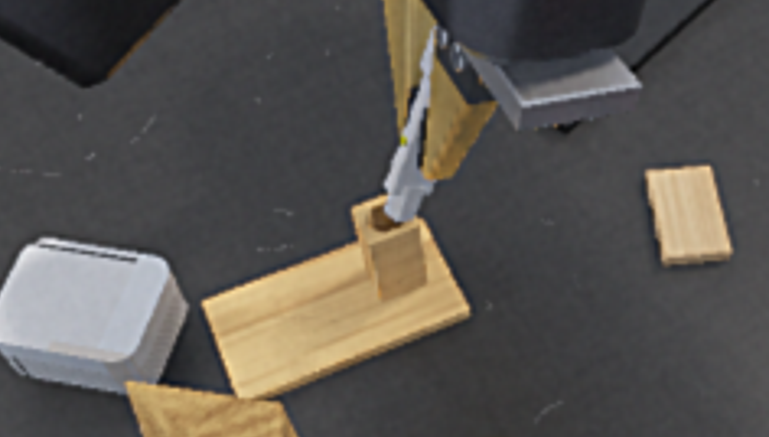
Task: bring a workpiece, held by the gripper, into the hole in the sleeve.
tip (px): (399, 210)
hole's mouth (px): (385, 216)
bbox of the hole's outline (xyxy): [367, 201, 403, 232]
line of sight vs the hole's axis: 37.3°
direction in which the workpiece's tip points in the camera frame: [-0.34, 0.65, 0.68]
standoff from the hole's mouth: 1.8 mm
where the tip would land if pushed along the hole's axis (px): (400, 215)
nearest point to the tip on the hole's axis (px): (384, 212)
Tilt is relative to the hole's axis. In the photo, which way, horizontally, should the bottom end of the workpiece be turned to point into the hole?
Right
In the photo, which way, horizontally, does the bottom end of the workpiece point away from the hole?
Left
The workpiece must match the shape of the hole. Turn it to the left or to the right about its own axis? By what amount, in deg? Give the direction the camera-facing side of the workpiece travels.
Unclear from this view: probably between 17.0° left and 11.0° right. A closer look or another angle would help.
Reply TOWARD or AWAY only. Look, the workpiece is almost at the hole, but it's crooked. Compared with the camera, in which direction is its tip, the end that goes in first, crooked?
TOWARD
